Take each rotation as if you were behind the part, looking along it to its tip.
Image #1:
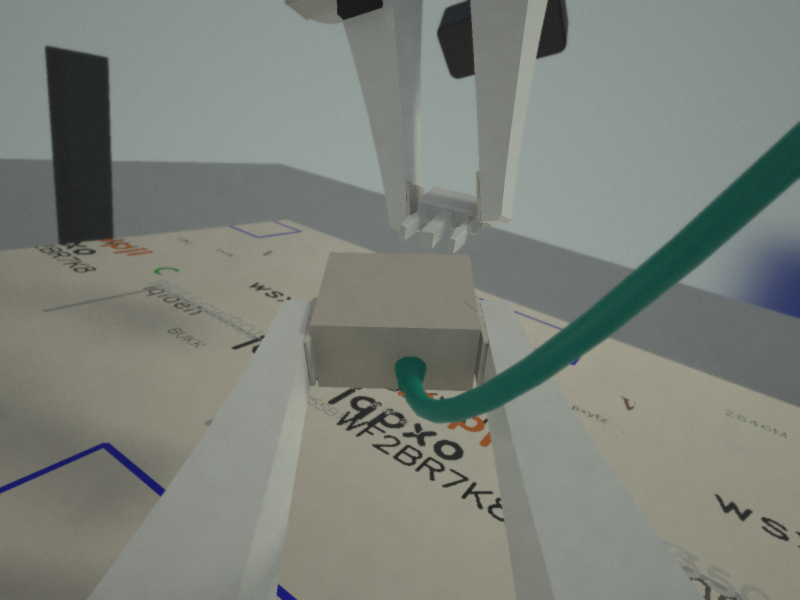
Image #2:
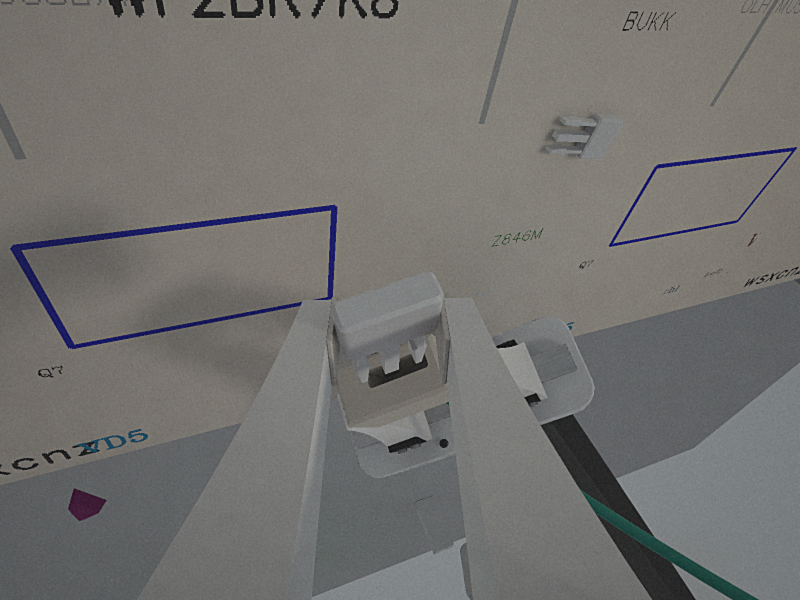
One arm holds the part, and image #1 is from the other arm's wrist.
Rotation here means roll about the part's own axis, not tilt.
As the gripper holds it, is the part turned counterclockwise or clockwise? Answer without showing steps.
Counterclockwise
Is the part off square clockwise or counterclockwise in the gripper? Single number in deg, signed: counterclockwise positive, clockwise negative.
20.1
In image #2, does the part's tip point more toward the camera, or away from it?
Away
